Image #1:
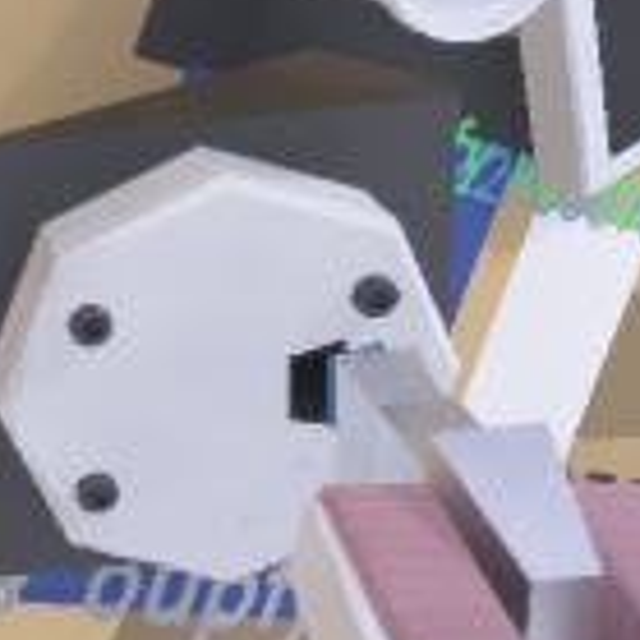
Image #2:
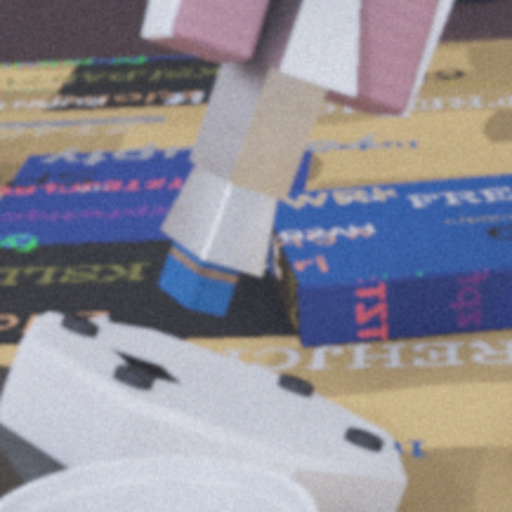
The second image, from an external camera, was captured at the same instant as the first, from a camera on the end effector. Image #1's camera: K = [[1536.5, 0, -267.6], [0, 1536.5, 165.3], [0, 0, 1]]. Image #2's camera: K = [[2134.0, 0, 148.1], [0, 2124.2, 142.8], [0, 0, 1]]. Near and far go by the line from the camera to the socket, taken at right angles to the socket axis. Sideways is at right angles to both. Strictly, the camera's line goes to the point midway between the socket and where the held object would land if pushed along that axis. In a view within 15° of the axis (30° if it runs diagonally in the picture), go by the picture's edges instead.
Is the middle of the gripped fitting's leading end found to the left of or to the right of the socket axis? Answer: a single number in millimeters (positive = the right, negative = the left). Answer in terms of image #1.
3.2

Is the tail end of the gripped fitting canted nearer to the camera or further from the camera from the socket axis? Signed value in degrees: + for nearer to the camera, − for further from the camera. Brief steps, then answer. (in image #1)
Leading end at (351, 385)
30 mm back along its center line: (474, 538)
If it were straight, that would be at (474, 538)
The difference has a component of 0.0 px nearer to the camera
At about 8.99 px/mm, that's 0.0 / 8.99 = 0.0 mm
Its tail end leans asin(0.0 / 30) = 0° that way
=> 0

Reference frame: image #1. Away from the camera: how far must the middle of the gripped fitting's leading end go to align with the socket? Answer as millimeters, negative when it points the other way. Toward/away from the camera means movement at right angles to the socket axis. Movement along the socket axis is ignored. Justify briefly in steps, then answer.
Image #1: leading end at (351, 385), socket at (317, 386)
Image #2: leading end at (192, 302), socket at (148, 368)
Let g be the gap along the axis, d the offset away from image #1's camera, and s the offset to the right in image #1
s ≈ 3.2 mm
In image #1 it looks 1.9 mm out along the axis: 0.56 g + 0.83 d - 0.01 s = 1.9
In image #2 it looks 9.6 mm out along the axis: 0.98 g + 0.1 d - 0.15 s = 9.6
Solving: g = 10.8 mm, d = -5.0 mm
=> 5.0
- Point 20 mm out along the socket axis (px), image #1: (383, 474)
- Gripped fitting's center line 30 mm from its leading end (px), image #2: (273, 77)
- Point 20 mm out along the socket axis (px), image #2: (200, 222)
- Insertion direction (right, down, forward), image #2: [-0.33, 0.94, 0.09]
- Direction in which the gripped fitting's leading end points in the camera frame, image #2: [-0.33, 0.94, 0.09]
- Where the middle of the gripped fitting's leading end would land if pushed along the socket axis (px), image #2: (163, 382)
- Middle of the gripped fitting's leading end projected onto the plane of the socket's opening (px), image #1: (317, 341)

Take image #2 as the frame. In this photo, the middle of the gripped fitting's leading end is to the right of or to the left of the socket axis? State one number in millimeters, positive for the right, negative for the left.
2.4

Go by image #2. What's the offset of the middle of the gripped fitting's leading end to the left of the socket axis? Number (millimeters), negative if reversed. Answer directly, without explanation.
-2.4
